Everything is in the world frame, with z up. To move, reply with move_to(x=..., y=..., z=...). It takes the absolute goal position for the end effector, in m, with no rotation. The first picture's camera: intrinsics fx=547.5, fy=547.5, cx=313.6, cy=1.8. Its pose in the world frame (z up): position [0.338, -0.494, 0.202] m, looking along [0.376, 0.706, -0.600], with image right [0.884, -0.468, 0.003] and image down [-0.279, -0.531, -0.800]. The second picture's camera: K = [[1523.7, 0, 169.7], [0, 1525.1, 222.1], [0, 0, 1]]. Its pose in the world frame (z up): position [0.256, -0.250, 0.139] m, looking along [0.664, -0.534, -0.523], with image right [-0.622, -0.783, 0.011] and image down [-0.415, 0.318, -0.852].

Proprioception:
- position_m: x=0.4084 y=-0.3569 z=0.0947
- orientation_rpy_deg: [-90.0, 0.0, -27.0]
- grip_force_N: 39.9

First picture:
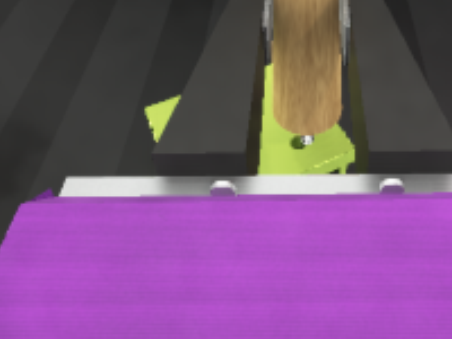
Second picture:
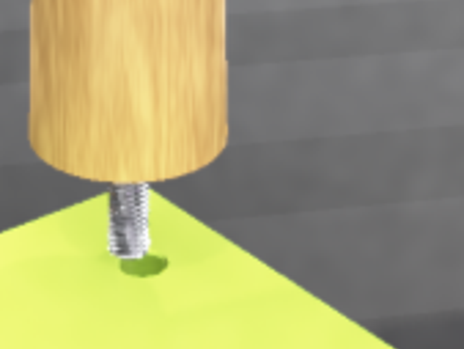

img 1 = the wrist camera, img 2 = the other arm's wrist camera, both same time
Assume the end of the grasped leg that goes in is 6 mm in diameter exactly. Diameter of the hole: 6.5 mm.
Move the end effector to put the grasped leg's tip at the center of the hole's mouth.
move_to(x=0.4046, y=-0.3565, z=0.0945)
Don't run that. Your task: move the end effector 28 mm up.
move_to(x=0.4084, y=-0.3569, z=0.1227)
